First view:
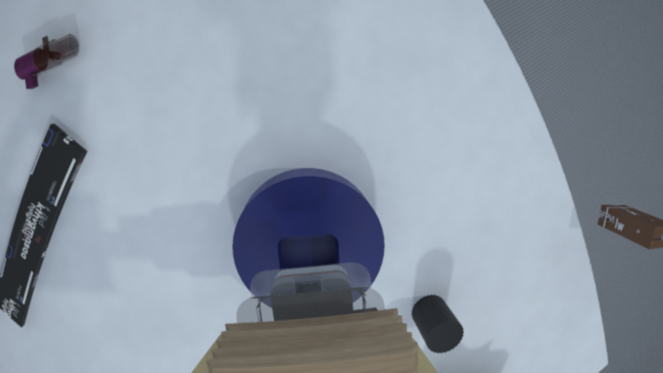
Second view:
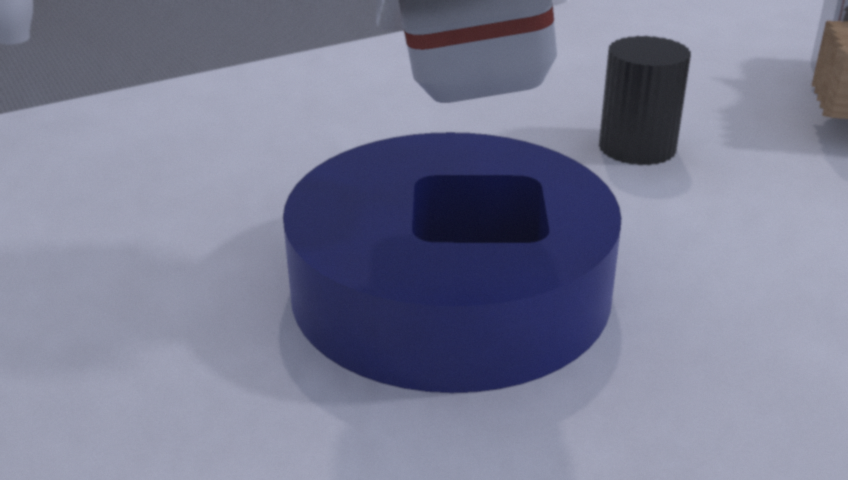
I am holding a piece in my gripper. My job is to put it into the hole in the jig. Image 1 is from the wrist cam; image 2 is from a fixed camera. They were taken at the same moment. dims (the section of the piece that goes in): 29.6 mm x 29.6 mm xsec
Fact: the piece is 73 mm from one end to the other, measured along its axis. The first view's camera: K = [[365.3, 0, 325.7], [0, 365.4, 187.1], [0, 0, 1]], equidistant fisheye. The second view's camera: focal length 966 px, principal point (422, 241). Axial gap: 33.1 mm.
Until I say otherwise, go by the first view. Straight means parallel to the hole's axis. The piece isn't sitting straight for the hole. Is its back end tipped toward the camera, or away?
Toward

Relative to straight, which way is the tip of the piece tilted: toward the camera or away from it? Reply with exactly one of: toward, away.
away

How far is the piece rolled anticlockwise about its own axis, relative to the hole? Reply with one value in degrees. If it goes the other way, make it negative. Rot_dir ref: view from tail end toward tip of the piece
3

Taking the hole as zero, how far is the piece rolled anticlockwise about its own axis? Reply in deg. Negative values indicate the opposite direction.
3

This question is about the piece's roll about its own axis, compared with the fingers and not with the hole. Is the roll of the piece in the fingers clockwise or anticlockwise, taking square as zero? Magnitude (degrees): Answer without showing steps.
7 degrees anticlockwise

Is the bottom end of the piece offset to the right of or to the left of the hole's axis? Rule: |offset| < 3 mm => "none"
none
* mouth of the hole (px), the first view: (309, 263)
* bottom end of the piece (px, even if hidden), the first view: (313, 295)
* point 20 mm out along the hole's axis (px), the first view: (310, 281)
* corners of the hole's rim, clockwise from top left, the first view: (276, 237), (338, 233), (340, 287), (281, 291)
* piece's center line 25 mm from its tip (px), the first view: (313, 319)
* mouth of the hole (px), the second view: (479, 207)
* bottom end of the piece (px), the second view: (484, 73)
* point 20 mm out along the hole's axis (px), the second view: (481, 129)
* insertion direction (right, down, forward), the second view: [0.01, 0.84, 0.54]
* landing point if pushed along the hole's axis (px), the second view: (480, 205)
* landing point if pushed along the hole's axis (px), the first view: (310, 264)

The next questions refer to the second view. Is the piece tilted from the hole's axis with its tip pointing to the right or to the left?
right

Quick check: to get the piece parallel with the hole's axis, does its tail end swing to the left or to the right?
right

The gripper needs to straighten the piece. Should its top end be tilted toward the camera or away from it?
away
